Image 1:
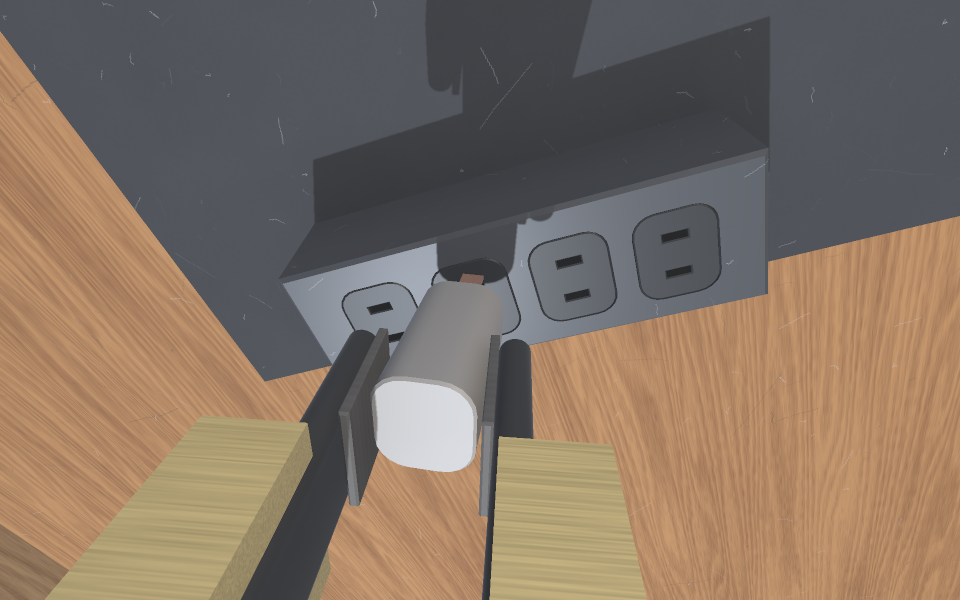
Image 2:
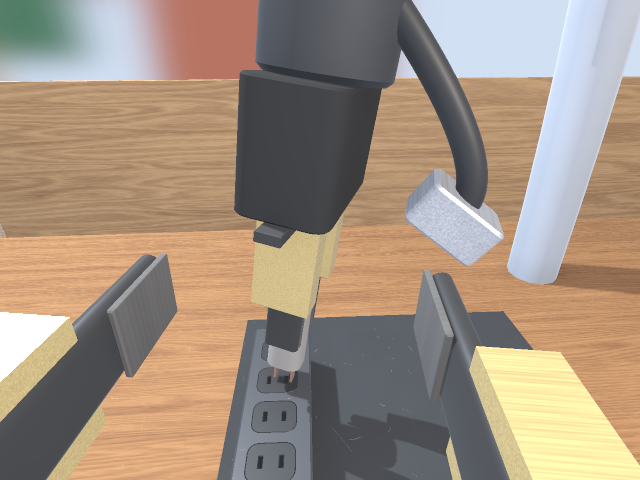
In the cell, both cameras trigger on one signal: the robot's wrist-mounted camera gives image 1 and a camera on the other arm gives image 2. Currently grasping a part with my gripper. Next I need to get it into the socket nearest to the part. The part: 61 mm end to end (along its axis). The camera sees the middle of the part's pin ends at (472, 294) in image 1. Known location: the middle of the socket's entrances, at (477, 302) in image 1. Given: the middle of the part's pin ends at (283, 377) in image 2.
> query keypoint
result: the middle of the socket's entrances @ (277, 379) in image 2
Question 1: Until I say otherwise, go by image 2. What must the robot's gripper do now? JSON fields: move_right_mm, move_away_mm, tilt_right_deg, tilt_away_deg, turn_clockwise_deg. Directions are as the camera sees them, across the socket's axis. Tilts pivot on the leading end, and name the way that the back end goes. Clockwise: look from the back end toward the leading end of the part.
{"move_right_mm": -4.7, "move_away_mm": 0.7, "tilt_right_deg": -9, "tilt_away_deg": -4, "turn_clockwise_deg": -18}

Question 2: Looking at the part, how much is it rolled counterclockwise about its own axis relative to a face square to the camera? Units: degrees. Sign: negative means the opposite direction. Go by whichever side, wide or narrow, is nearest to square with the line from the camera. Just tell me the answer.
-15.9
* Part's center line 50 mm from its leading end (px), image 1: (434, 395)
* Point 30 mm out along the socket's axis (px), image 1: (473, 364)
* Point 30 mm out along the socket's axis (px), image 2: (275, 349)
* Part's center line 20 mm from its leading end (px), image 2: (286, 355)
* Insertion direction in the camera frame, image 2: [0.00, 0.89, 0.46]
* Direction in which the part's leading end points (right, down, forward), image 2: [-0.14, 0.92, 0.36]
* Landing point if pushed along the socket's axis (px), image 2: (283, 379)
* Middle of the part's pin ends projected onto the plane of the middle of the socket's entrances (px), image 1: (473, 290)

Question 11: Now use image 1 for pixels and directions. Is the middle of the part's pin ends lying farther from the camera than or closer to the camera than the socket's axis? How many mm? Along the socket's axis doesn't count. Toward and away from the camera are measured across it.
Closer, 4.5 mm

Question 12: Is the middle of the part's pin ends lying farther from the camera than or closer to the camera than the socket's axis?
Closer
